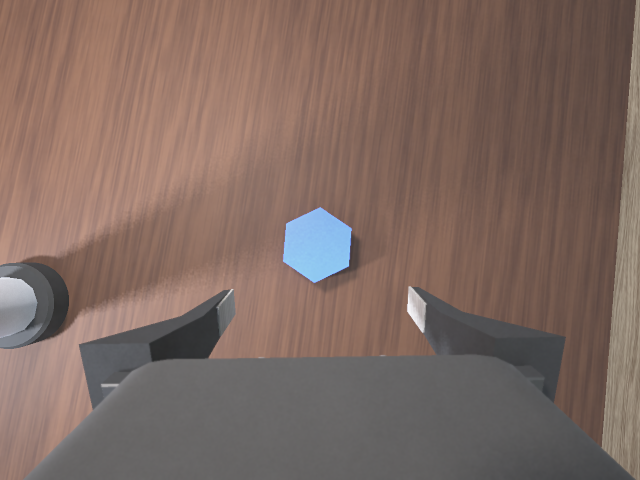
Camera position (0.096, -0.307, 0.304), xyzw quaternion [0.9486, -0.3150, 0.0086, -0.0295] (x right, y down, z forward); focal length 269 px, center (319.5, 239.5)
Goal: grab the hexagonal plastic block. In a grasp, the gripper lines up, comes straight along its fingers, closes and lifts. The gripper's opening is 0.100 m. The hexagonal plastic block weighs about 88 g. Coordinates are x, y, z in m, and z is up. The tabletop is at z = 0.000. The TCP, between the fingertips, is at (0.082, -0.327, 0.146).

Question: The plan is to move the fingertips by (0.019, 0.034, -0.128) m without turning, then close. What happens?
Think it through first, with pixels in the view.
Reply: Open fingertips: (269, 244) and (363, 242)
Their height above the table: 0.018 m
Way in: clear.
The fingers overlap it by 0.009 m from their tips.
Width at the pads: 0.069 m
Once gripped, the pads press on it about 5° from head-on.
Weight: about 88 g
Center of mass: (317, 245)
The pads can hold that.
Answer: It's held firmly, and lifts cleanly.

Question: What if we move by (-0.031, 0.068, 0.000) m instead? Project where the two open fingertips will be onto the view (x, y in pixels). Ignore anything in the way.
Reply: (123, 239) and (294, 237)

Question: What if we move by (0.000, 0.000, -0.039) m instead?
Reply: (252, 292) and (390, 290)

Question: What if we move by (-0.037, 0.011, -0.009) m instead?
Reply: (179, 321) and (343, 319)

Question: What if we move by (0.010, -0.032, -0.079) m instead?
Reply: (294, 309) and (409, 307)

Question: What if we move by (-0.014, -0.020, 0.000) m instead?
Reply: (234, 344) and (409, 342)

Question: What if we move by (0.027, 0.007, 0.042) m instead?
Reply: (245, 265) and (480, 262)

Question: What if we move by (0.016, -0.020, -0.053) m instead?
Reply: (287, 298) and (417, 296)

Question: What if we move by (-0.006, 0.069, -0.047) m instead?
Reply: (195, 222) and (326, 220)
